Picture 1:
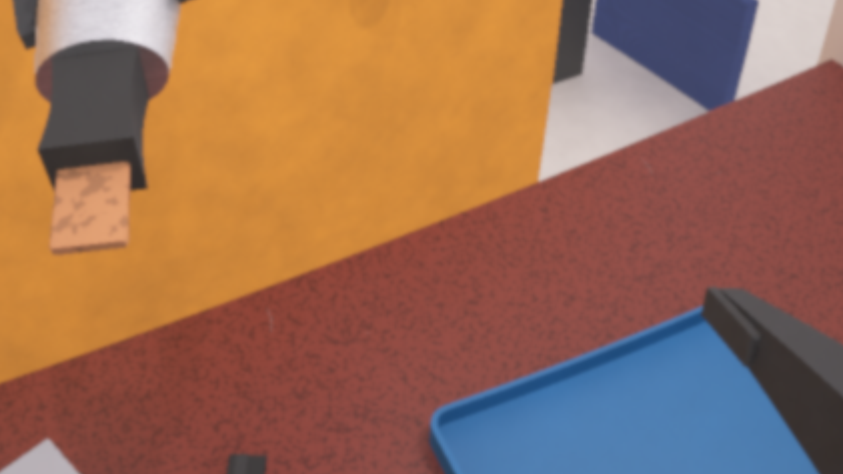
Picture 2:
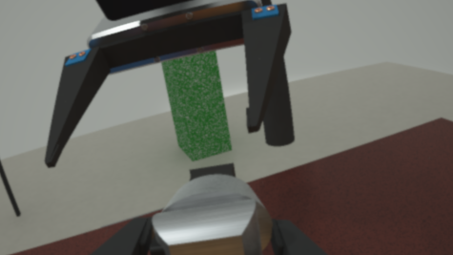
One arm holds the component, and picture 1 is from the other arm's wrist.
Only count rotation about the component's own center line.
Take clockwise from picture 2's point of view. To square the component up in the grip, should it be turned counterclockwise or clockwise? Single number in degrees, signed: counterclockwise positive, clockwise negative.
-10
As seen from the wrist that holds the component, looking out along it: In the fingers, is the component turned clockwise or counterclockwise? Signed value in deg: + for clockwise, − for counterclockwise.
-10
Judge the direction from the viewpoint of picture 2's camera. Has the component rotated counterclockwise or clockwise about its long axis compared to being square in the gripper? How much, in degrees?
Counterclockwise, 10°
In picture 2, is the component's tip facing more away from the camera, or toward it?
Away
